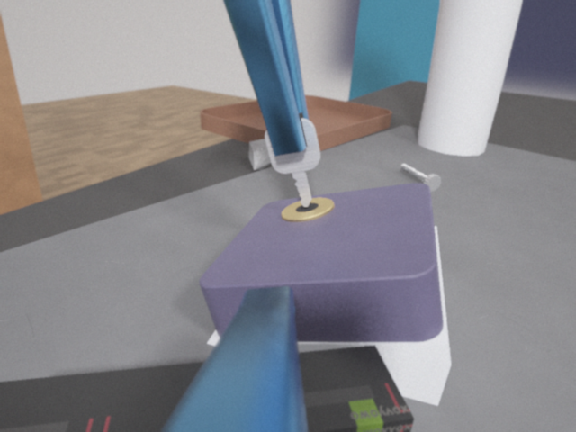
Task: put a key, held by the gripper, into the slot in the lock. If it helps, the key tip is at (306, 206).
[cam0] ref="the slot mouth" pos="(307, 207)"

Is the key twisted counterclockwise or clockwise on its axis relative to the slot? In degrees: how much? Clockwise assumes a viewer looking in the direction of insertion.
Hard to tell from this view: somewhere between 21 deg clockwise and 17 deg counterclockwise. I'd look again from closer, or from another side.
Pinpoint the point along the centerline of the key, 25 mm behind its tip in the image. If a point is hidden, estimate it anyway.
(295, 159)
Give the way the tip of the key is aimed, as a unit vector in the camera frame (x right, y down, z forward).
[0.23, 0.91, 0.35]
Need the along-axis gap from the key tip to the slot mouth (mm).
1.0 mm
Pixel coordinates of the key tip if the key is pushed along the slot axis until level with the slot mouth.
(307, 207)
